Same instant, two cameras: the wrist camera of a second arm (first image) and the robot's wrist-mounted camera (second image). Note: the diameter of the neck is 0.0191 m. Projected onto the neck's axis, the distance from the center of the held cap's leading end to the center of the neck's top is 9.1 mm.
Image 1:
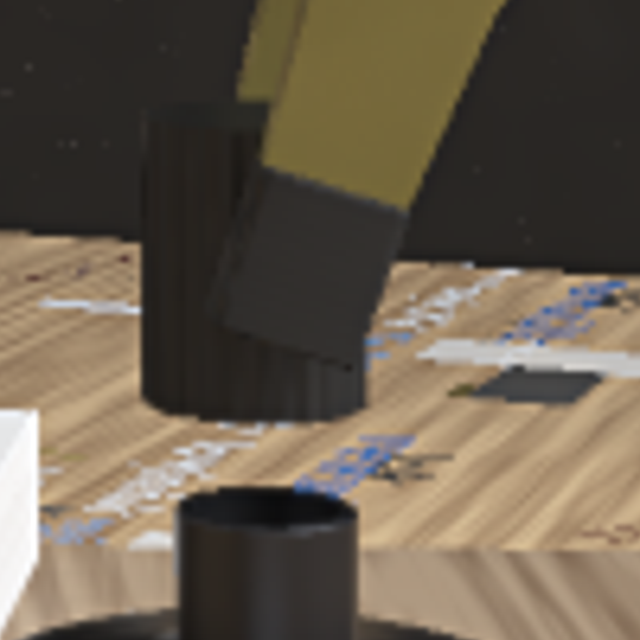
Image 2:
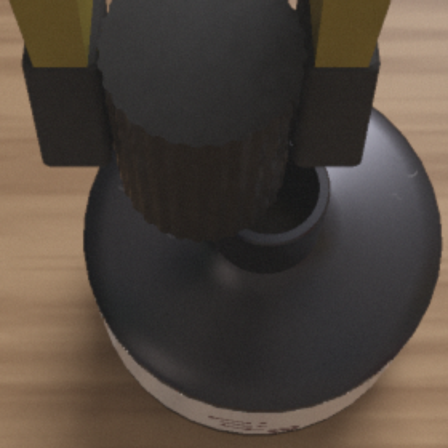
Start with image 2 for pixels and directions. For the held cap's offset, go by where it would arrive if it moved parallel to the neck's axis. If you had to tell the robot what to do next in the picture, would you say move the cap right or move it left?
I'd say move it right.
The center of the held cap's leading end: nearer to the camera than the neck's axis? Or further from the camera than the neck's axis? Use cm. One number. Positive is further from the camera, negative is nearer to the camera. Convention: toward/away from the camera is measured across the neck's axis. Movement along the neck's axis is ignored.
-0.09
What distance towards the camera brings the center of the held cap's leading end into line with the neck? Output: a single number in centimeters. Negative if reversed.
-0.09
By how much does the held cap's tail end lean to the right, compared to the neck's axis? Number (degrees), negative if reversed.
0
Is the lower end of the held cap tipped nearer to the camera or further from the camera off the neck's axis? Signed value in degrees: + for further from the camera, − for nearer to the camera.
0
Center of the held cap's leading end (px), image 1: [254, 400]
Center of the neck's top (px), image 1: [265, 507]
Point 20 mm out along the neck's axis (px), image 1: [265, 320]
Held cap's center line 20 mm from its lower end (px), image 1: [253, 218]
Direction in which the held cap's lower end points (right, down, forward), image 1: [0.02, 1.00, 0.10]
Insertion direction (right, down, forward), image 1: [0.02, 1.00, 0.09]
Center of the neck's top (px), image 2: [269, 186]
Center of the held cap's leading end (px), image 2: [202, 163]
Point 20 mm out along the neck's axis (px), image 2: [278, 128]
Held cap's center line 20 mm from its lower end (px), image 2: [201, 97]
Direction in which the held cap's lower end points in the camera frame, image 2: [-0.01, 0.20, 0.98]
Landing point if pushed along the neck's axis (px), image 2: [202, 188]
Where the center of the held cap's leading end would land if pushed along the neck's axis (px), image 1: [254, 482]
